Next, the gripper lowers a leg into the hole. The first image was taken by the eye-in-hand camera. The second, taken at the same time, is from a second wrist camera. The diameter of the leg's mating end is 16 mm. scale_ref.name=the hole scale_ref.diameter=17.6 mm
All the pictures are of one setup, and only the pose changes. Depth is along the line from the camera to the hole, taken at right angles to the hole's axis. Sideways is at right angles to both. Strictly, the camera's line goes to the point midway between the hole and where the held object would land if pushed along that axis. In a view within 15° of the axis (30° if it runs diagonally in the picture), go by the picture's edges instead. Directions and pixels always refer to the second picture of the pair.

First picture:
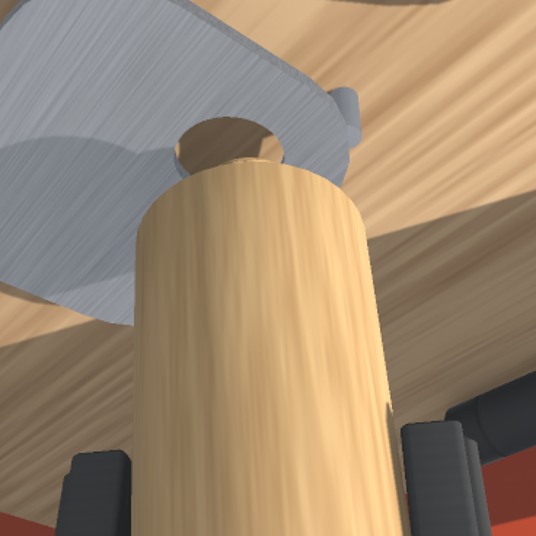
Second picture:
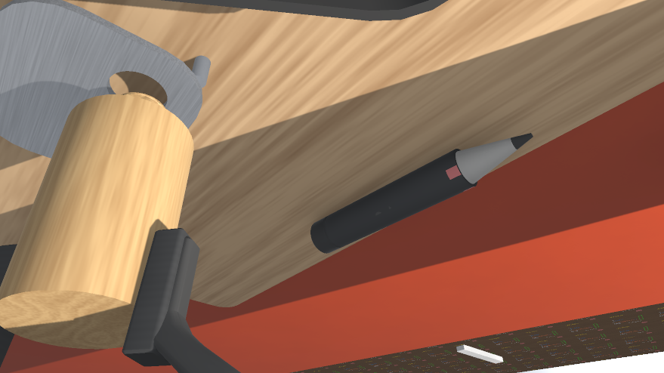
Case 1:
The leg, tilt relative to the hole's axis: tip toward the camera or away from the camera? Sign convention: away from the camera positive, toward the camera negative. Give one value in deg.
4
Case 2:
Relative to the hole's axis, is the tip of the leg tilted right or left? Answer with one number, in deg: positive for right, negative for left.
-1
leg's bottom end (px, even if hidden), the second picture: [140, 111]
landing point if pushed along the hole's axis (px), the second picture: [147, 93]

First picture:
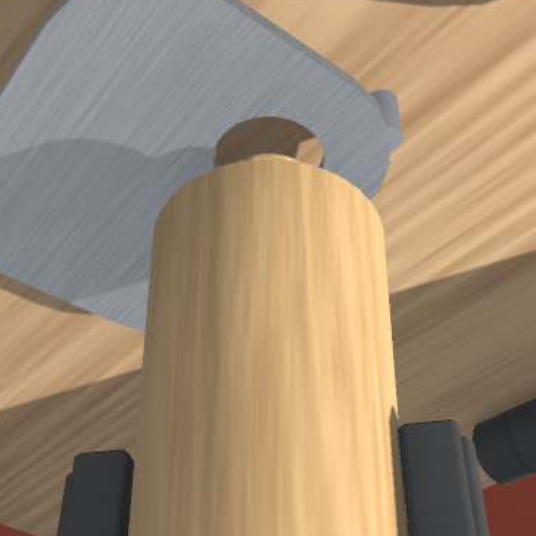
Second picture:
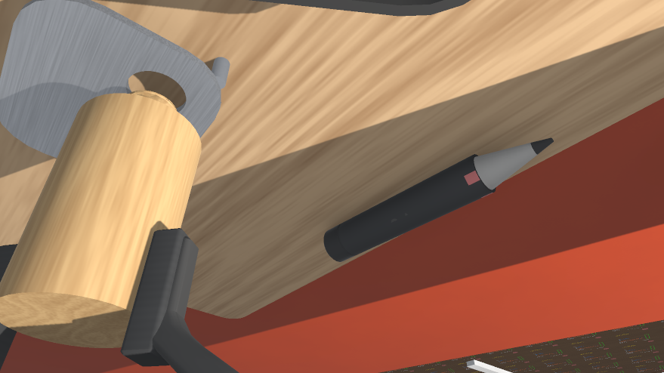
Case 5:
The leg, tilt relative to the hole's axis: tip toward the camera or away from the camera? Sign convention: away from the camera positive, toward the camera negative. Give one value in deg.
0
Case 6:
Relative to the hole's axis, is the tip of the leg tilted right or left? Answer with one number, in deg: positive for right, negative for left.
0
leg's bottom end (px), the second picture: [151, 109]
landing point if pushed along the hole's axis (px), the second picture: [156, 94]

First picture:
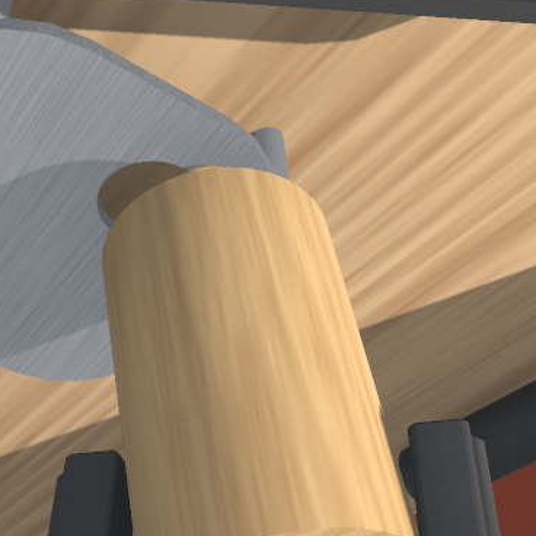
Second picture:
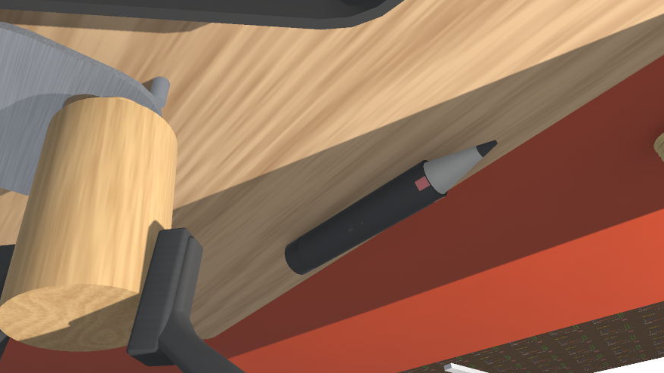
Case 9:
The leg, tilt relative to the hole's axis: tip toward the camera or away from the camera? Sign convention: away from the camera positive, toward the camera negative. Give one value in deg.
4
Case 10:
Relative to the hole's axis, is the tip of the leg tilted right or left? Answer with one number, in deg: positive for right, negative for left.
-5
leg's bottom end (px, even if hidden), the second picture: [120, 116]
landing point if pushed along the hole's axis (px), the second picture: [120, 114]
